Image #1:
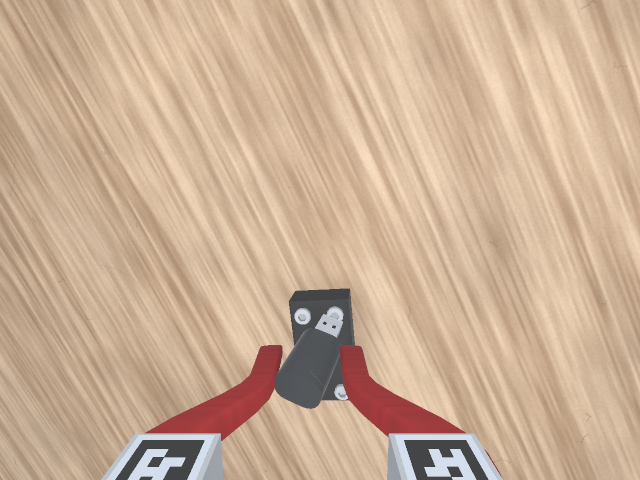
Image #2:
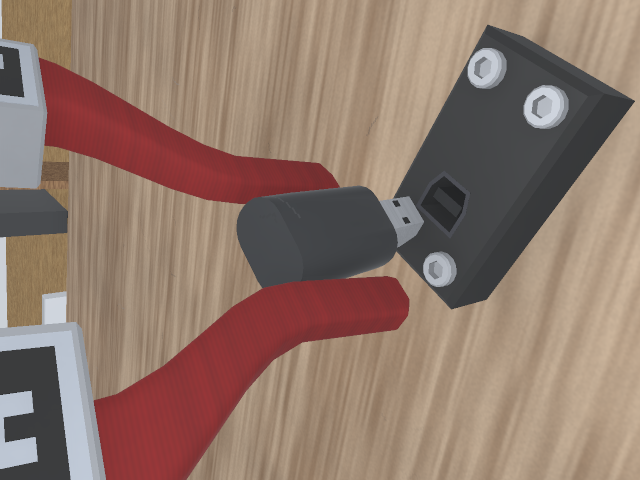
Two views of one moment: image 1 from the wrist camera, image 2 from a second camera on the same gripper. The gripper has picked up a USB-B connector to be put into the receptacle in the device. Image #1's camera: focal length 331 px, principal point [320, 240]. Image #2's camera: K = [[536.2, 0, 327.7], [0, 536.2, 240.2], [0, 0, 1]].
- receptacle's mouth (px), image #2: [444, 202]
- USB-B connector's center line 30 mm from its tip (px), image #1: [304, 376]
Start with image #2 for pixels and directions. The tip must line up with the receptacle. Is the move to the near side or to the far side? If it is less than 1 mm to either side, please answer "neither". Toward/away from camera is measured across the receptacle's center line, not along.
near side
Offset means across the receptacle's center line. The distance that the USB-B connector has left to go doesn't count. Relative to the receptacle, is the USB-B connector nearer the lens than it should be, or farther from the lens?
Farther
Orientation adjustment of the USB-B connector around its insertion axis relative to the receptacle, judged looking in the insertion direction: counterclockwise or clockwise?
counterclockwise
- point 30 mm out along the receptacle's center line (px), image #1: [309, 387]
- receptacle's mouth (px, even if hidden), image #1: [322, 339]
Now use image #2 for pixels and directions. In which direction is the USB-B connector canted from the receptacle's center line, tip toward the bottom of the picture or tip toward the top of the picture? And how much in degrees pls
up, 4°
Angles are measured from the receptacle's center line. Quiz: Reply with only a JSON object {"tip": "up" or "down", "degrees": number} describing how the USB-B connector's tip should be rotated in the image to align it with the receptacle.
{"tip": "down", "degrees": 4}
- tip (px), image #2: [403, 219]
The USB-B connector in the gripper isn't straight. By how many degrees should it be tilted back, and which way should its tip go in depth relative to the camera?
9°, tip toward the camera
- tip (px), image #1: [331, 325]
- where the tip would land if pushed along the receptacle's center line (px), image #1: [331, 322]
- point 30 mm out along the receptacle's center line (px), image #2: [319, 208]
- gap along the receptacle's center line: 2.7 mm
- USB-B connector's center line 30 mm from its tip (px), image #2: [297, 241]
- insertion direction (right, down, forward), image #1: [0.14, -0.21, 0.97]
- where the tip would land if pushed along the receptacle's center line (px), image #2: [412, 218]
